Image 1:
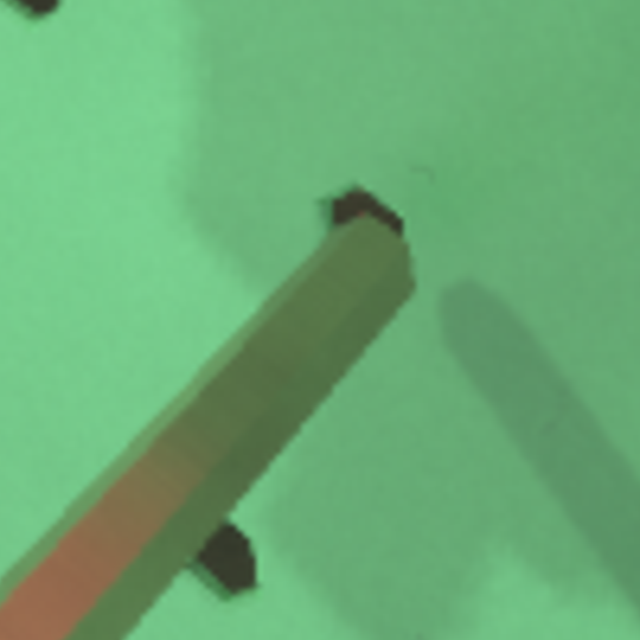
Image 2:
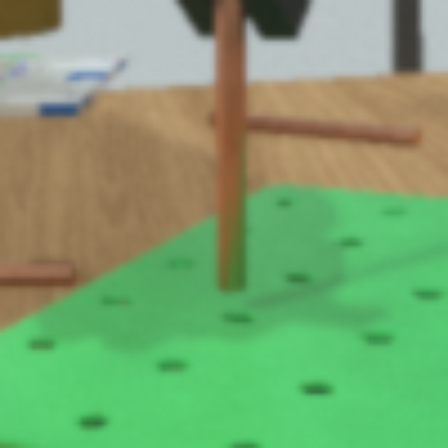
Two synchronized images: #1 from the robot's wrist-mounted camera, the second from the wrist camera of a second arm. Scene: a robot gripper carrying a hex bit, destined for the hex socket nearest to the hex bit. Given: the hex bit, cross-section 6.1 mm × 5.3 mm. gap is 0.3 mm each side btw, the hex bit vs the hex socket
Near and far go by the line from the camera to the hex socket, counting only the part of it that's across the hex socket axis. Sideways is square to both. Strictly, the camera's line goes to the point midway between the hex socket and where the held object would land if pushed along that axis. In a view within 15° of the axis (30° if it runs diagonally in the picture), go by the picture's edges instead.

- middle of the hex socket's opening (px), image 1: (361, 239)
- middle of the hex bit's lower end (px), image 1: (375, 257)
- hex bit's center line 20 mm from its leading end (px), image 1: (239, 410)
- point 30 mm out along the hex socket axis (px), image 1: (132, 449)
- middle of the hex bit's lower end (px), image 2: (231, 289)
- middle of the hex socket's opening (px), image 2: (240, 317)
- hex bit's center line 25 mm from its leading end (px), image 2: (231, 168)
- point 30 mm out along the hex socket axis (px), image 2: (236, 172)
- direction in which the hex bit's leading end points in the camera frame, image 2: [0.03, 0.98, 0.18]
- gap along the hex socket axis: 4.9 mm
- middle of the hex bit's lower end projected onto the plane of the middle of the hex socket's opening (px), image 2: (232, 312)
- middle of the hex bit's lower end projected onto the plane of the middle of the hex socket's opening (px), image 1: (407, 228)
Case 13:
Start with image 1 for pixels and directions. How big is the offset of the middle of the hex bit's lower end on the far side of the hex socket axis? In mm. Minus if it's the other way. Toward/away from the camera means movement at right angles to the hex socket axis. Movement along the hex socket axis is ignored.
-3.4
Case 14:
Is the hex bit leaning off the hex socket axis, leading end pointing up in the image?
yes
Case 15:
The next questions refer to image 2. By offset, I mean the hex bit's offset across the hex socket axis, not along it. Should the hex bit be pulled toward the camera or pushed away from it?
pulled
